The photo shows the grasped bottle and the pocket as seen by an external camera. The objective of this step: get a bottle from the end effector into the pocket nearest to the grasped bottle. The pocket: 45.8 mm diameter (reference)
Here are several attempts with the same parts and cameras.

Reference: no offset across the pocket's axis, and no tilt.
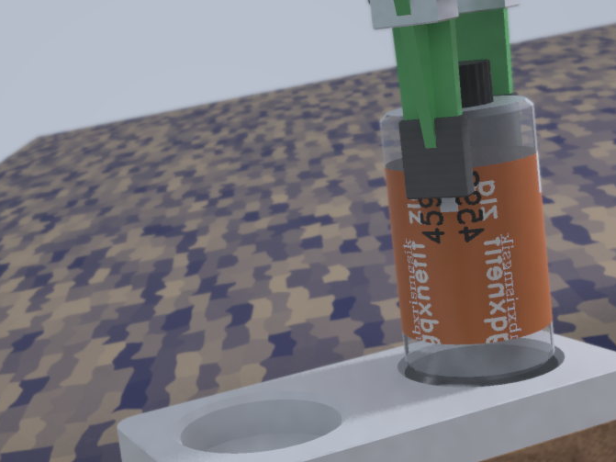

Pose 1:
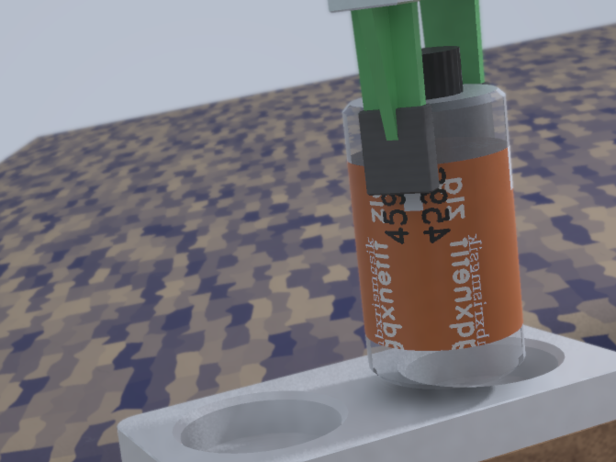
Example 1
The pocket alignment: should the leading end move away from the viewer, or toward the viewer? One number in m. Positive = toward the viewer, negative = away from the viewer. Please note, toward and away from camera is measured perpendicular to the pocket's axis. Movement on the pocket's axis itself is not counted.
-0.0211
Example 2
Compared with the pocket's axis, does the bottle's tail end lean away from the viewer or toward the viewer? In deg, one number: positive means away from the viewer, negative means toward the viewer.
-2
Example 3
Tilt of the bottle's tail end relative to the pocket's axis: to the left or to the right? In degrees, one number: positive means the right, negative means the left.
1
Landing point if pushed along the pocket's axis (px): [448, 384]
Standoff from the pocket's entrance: 0.0062 m

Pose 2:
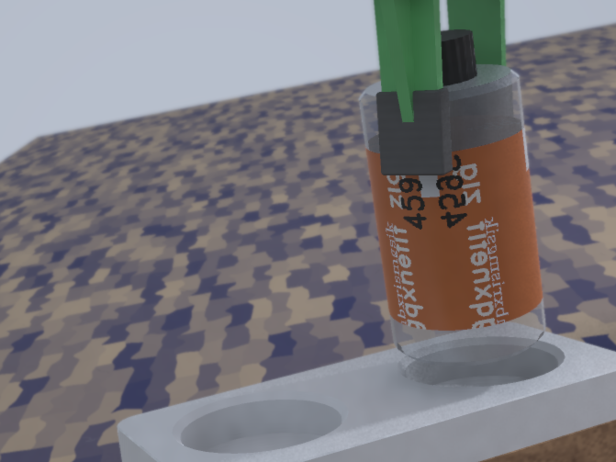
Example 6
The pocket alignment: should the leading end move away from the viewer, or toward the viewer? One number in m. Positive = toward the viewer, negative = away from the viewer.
-0.0087
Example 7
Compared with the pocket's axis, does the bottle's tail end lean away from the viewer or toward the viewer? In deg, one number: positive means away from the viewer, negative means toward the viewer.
-6
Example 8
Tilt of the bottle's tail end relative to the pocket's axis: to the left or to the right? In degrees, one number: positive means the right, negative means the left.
-1
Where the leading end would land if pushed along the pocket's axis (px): [472, 369]
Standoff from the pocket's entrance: 0.0098 m
